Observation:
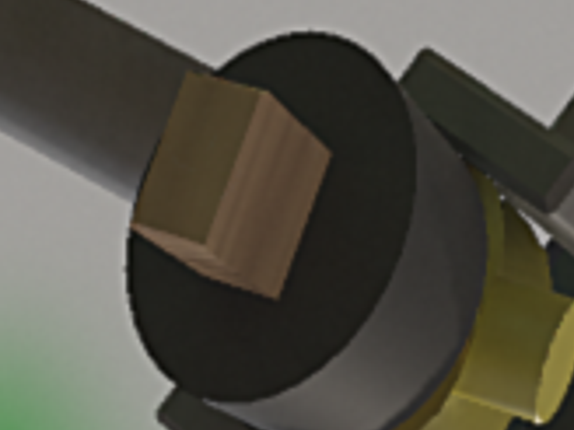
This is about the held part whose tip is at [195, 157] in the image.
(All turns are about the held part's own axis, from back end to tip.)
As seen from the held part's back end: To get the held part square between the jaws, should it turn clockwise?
No
